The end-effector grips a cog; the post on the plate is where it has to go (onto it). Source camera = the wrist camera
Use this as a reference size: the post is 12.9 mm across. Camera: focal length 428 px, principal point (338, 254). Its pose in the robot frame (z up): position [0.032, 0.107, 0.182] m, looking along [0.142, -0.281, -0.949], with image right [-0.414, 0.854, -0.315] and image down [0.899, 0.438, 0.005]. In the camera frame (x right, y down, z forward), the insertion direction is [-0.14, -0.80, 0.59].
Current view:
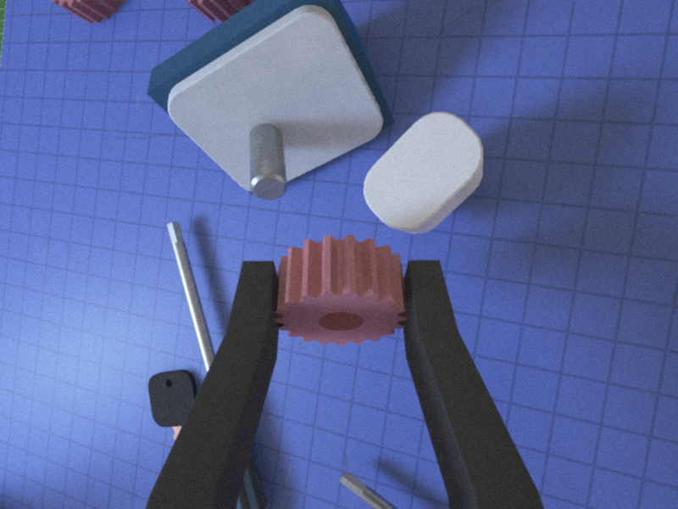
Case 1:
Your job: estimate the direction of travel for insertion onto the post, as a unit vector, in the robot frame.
[-0.58, -0.63, -0.52]
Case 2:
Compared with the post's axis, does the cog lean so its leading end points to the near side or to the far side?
Near side
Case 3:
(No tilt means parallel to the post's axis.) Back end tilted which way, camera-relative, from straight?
Away from the camera.
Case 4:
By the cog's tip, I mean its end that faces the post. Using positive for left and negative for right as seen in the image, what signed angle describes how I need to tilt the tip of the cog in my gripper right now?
8°
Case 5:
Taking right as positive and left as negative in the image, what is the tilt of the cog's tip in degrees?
8°
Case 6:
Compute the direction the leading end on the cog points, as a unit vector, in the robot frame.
[-0.68, -0.53, -0.51]
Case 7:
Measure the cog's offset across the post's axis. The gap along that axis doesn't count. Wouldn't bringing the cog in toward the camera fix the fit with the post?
Yes
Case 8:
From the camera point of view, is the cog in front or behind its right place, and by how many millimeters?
Behind, 4.2 mm
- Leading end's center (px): (340, 270)
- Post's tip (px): (269, 189)
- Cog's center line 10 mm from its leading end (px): (340, 298)
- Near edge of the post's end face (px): (266, 178)
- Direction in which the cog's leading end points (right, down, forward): [-0.01, -0.84, 0.54]
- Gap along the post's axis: 34.6 mm
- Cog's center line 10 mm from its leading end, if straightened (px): (344, 297)
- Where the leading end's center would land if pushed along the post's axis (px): (326, 191)
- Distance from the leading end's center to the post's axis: 20.6 mm
